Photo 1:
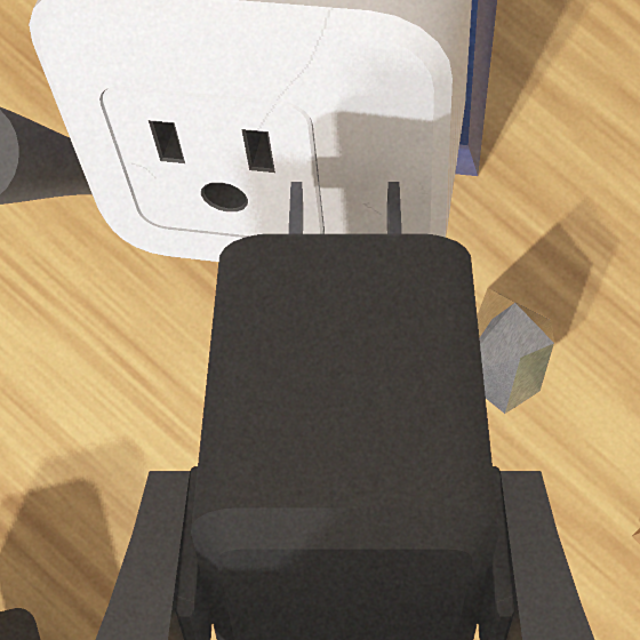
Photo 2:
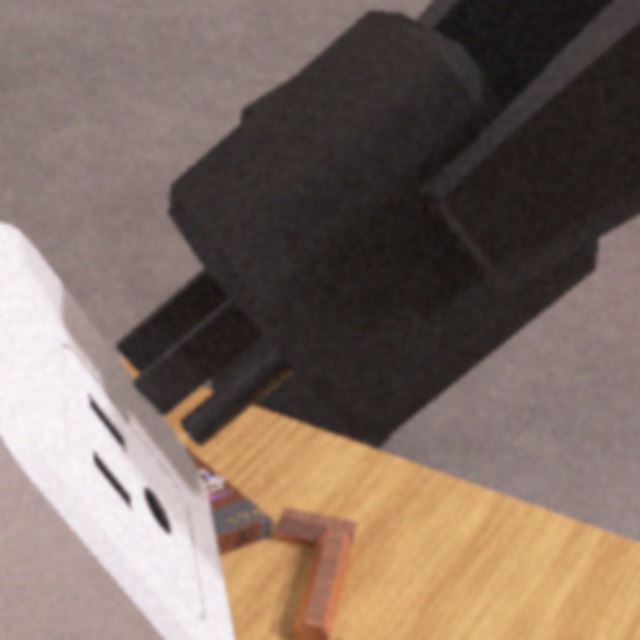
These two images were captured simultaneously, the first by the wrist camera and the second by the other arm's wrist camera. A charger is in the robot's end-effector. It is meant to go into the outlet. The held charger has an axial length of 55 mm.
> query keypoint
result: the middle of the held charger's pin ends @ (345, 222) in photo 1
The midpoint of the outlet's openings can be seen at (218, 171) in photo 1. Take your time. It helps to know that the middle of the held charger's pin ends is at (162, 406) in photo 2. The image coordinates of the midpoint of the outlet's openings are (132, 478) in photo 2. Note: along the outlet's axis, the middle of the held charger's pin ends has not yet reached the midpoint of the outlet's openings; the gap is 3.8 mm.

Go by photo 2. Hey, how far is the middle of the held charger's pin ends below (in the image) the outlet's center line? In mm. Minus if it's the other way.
-6.2
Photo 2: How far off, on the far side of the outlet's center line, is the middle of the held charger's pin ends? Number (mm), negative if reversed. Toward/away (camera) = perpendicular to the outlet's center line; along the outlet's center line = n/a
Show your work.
Photo 2: tip at (162, 406), outlet at (132, 478)
Photo 1: tip at (345, 222), outlet at (218, 171)
Let g be the gap along the axis, d the offset away from photo 2's camera, and s the offset downward in photo 2
s ≈ -6.2 mm
In photo 2 it looks 8.2 mm out along the axis: 0.97 g + 0.26 d = 8.2
In photo 1 it looks 18.5 mm across the axis (right is positive): 0.98 d - 0.2 s = 18.5
Solving: g = 3.7 mm, d = 17.6 mm
So: +17.6
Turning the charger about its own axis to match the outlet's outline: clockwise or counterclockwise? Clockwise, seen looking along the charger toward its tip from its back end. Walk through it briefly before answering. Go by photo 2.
Across its tip, its midline runs from (123, 365) to (199, 446)
Matched to the outlet, that would run from (123, 366) to (199, 445)
So it's rolled about 2° clockwise
So: counterclockwise
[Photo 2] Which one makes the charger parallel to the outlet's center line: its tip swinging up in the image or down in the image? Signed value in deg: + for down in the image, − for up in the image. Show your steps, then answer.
Tip at (162, 406)
30 mm back along its center line: (339, 257)
If it were straight, that would be at (362, 291)
The difference has a component of 41.7 px up in the image
At about 7.8 px/mm, that's 41.7 / 7.8 = 5.3 mm
Its back end leans asin(5.3 / 30) = 10° that way, so its tip points down in the image
So: -10
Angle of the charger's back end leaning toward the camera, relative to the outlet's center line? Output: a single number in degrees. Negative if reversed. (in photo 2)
-5
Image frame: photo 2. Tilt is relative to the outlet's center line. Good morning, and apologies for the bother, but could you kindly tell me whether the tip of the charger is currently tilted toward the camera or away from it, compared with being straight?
Toward
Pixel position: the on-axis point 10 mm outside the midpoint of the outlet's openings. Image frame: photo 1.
(200, 229)
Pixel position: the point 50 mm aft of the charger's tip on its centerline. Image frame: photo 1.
(345, 569)
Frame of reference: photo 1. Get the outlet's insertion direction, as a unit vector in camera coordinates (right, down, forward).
[0.17, -0.81, 0.56]
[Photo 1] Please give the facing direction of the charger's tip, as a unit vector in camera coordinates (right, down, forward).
[0.00, -0.76, 0.65]
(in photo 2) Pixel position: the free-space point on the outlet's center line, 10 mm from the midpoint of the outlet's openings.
(201, 439)
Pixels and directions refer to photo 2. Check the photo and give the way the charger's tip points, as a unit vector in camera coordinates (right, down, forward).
[-0.75, 0.63, 0.20]
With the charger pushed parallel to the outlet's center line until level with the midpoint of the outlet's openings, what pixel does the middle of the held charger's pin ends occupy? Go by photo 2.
(138, 420)
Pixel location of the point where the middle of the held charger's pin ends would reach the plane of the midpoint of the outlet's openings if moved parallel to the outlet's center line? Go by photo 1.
(349, 200)
